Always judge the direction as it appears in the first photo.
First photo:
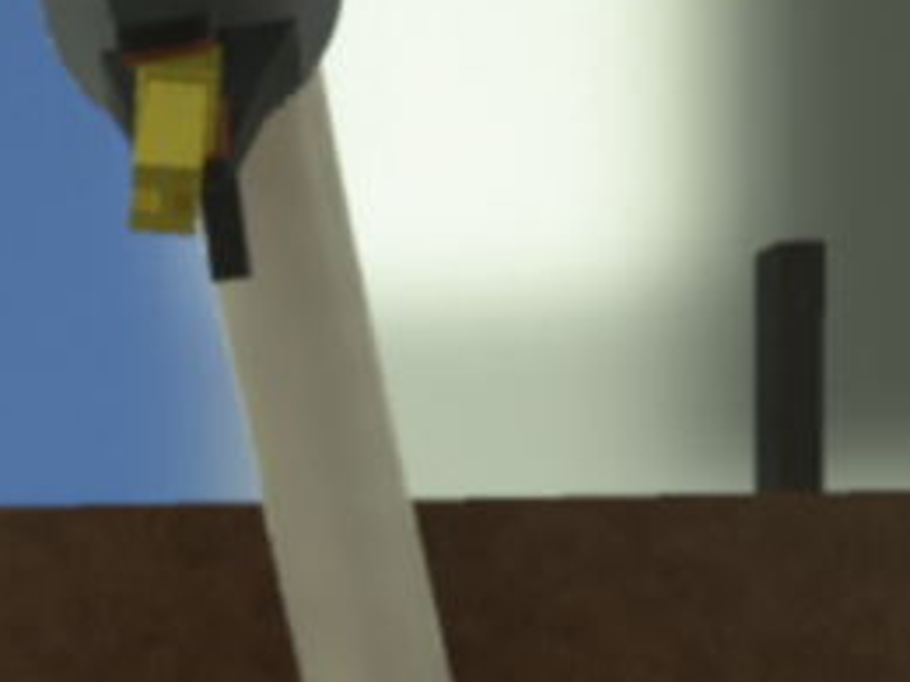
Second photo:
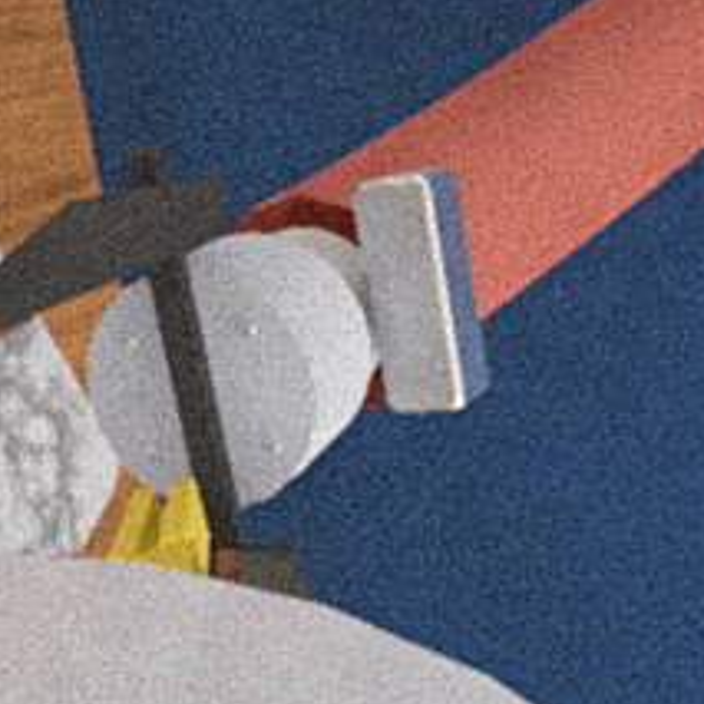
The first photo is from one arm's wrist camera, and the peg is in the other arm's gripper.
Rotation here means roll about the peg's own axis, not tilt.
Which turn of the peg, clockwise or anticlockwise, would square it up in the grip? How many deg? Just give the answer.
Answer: 14° anticlockwise
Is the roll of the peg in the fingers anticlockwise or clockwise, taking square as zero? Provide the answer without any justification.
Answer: clockwise
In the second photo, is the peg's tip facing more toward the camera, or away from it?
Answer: away
